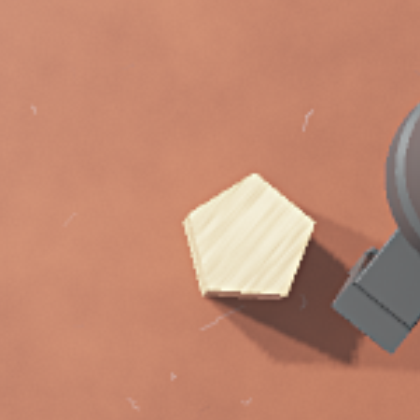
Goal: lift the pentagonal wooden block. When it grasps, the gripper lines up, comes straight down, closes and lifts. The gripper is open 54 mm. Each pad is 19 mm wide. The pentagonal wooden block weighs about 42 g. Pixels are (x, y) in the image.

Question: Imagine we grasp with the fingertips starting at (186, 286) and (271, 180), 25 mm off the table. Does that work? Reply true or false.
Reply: true
